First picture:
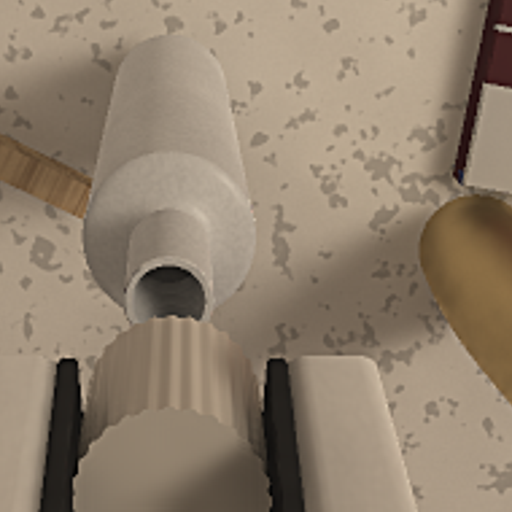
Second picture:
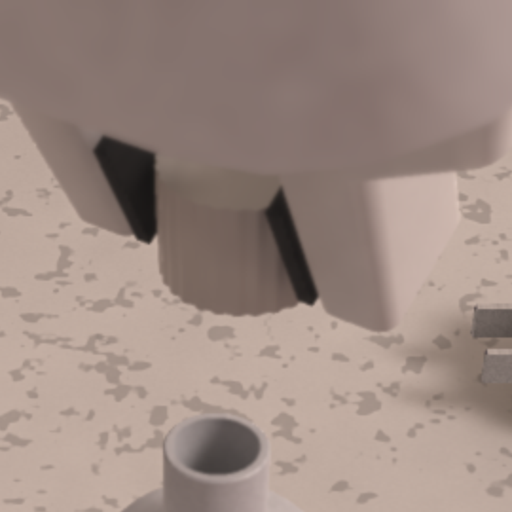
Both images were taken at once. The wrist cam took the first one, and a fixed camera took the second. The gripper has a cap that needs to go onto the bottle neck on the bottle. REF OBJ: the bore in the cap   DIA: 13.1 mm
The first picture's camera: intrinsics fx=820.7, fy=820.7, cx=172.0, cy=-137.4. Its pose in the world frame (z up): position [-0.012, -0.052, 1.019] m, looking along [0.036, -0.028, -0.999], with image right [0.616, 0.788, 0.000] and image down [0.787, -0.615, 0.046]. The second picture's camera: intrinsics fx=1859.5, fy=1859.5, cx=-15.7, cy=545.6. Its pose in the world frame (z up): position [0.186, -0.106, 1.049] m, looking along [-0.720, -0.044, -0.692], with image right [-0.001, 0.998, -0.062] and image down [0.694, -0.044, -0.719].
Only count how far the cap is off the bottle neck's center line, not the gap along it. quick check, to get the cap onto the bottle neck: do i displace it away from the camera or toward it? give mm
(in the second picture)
toward the camera, 2.5 mm

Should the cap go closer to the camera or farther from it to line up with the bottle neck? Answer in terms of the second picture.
Closer

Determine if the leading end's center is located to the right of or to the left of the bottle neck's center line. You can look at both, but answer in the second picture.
Right

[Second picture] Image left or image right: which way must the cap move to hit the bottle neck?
Image left

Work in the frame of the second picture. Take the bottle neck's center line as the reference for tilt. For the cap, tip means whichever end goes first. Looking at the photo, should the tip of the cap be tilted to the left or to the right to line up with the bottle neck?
To the left.
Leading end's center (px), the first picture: x=173, y=397
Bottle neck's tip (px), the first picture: x=168, y=301
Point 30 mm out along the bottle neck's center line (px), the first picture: x=167, y=494
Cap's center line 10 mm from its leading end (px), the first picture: x=171, y=480
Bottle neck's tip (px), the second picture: x=216, y=446
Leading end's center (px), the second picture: x=245, y=263
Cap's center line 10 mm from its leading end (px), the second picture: x=245, y=178
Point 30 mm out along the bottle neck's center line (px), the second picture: x=224, y=209
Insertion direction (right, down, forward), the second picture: [0.06, 0.72, 0.69]
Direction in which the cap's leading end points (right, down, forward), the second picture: [0.10, 0.71, 0.70]
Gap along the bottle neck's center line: 22.0 mm
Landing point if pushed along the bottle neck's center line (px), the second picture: x=237, y=431
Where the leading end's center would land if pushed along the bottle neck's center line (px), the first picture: x=173, y=276

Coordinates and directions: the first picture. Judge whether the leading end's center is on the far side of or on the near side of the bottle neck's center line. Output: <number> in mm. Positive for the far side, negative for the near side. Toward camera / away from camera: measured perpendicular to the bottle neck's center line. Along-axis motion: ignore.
-3.3
